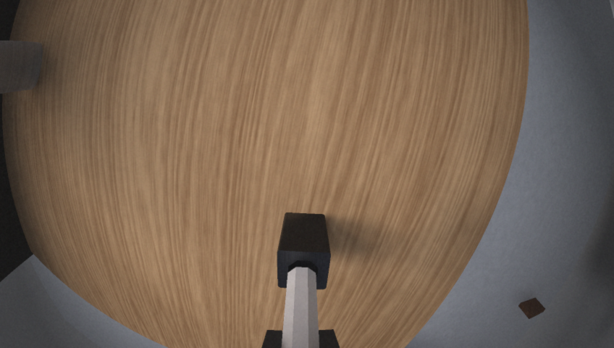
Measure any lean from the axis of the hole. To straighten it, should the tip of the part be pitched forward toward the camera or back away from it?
The tip should be pitched back away from the camera.
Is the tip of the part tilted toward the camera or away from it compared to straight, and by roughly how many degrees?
Toward the camera, 3°
